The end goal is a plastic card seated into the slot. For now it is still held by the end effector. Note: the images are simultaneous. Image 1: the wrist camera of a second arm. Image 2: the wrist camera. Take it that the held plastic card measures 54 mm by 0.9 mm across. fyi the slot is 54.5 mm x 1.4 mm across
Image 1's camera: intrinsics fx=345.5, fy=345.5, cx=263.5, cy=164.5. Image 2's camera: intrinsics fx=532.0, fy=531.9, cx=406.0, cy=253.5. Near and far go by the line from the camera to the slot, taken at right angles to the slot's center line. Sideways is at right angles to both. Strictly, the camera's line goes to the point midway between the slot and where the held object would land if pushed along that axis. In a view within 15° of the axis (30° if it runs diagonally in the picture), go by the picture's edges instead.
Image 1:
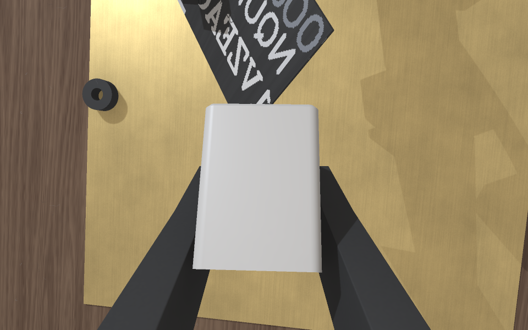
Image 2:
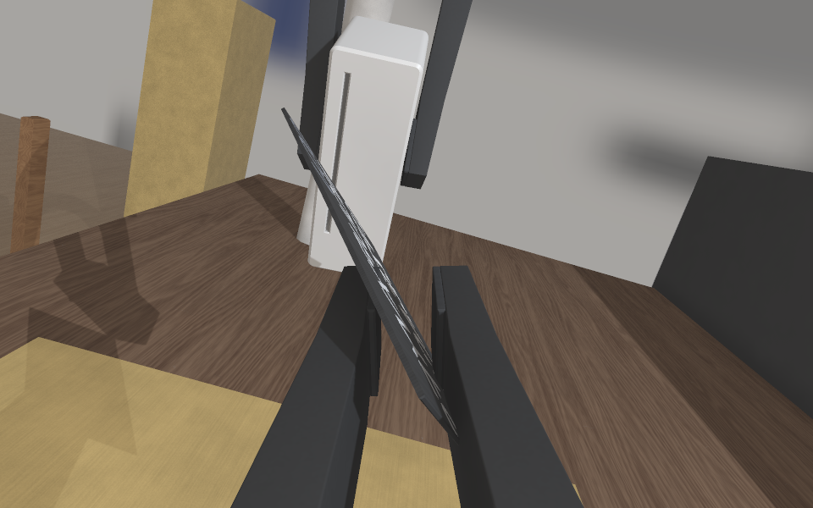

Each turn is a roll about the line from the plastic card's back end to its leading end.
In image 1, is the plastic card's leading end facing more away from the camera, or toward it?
toward

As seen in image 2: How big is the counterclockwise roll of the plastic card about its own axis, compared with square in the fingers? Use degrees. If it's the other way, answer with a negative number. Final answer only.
22

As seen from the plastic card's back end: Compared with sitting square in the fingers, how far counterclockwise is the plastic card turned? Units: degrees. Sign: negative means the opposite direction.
22

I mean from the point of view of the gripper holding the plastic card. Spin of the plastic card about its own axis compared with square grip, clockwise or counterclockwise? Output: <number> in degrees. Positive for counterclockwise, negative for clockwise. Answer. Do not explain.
22

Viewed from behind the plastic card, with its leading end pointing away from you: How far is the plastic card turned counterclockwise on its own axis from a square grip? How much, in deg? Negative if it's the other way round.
22
